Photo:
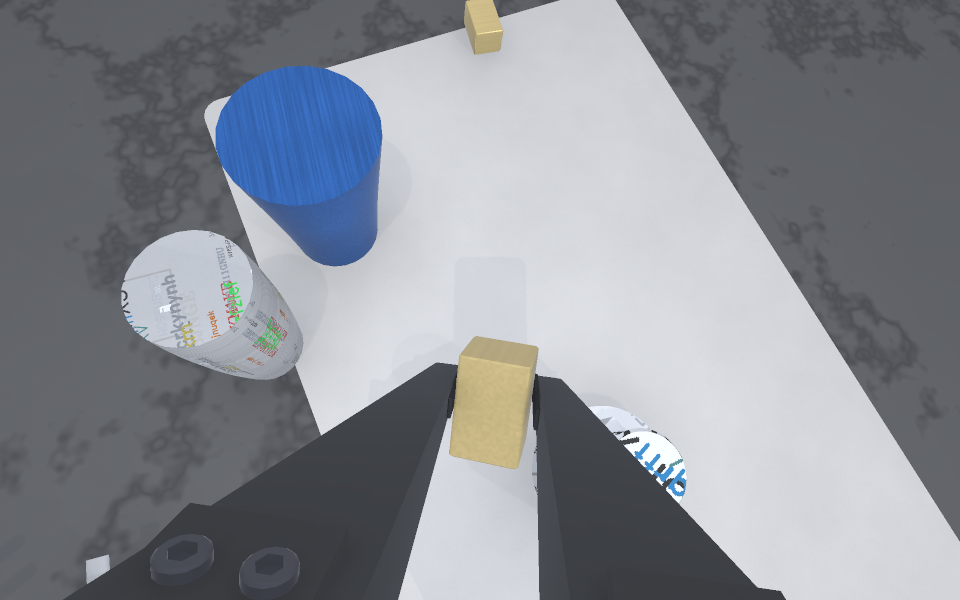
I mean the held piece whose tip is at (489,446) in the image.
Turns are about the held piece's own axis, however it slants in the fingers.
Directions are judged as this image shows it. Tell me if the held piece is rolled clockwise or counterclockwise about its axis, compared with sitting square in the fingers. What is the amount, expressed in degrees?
8° clockwise

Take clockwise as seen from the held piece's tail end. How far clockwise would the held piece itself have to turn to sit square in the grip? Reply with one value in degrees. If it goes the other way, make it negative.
-8

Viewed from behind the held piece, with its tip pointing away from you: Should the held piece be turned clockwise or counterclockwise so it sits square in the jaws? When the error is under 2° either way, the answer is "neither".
Counterclockwise
